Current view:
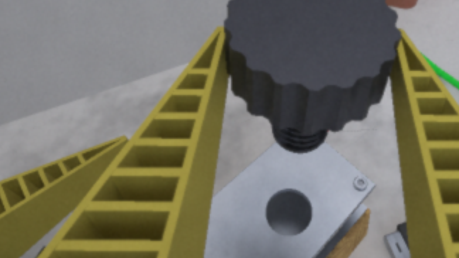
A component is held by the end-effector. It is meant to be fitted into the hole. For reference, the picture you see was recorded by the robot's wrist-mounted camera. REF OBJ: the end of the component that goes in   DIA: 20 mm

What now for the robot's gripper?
It's lined up and straight, so slide it straight in.

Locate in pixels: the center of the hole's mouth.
(289, 211)

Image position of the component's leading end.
(299, 129)

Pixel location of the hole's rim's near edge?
(285, 236)

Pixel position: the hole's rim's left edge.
(265, 208)

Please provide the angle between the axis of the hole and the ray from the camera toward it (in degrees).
24°

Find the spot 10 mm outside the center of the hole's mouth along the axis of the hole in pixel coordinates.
(290, 201)

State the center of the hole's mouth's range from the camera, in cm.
22.5 cm

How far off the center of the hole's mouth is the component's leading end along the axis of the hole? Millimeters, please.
65 mm

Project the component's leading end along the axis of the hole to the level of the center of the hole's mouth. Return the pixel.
(288, 211)

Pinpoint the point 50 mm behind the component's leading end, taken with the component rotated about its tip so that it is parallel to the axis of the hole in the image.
(312, 28)
